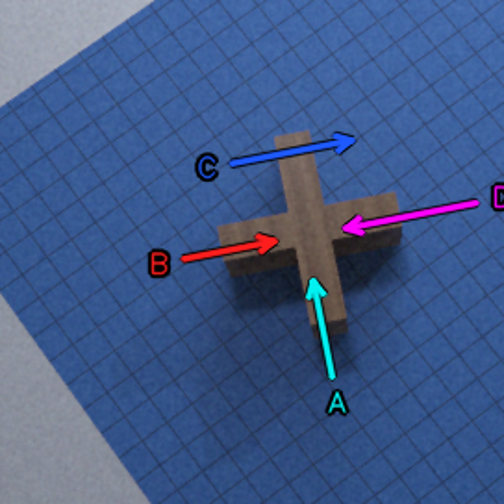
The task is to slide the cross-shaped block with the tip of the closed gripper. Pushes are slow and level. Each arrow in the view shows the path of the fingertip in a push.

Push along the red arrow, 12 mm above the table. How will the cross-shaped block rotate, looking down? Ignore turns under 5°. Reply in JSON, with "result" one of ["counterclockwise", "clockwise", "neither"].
{"result": "neither"}
